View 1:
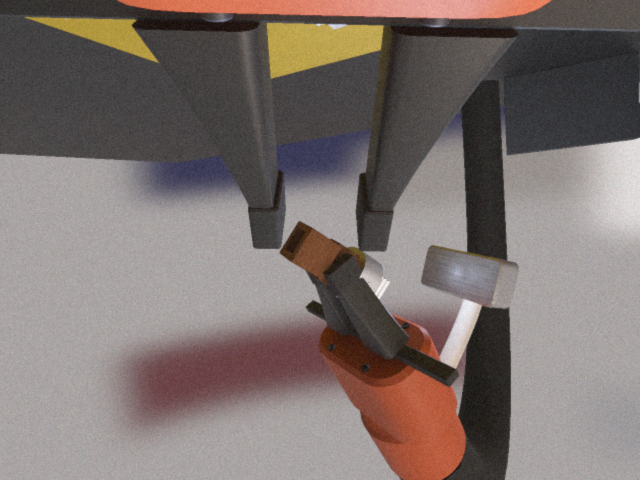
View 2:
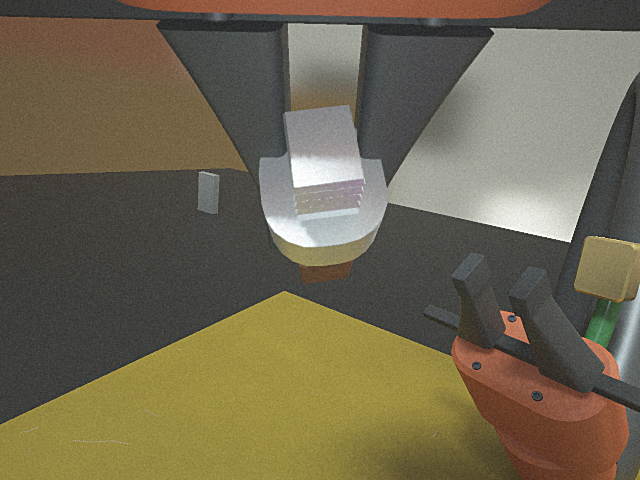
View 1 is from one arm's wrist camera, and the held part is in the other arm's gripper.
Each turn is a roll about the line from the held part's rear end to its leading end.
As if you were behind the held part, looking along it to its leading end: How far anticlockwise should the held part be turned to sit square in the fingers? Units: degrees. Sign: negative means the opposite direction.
-9
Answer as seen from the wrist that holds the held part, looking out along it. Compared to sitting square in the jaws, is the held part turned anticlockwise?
Yes
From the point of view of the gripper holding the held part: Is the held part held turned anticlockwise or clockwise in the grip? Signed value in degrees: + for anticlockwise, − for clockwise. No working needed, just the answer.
9
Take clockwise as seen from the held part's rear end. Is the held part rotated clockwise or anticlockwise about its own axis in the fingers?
Anticlockwise
